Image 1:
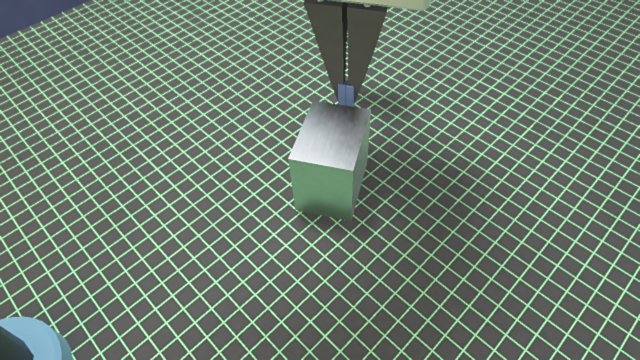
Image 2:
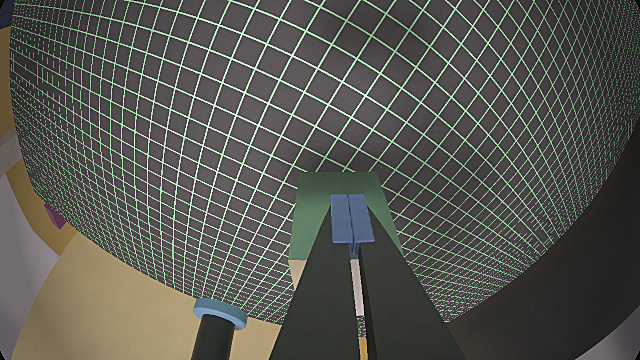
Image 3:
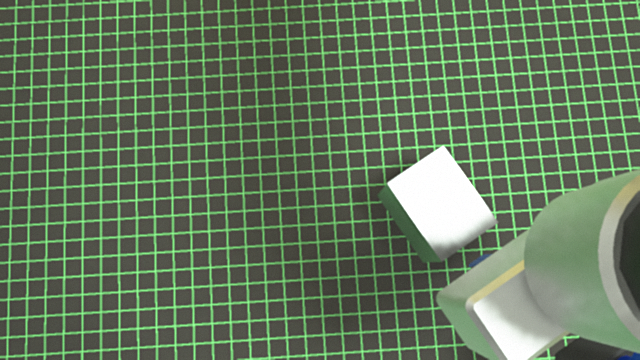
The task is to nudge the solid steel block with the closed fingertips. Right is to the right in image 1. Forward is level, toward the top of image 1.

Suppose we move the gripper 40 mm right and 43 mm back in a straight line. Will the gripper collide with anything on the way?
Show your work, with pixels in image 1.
Path of the gripper's tip: [346, 105] to [395, 138]
Height above the table: 53 mm to 53 mm
After 29 mm, a finger hits the solid steel block at [367, 123].
Answer: Yes
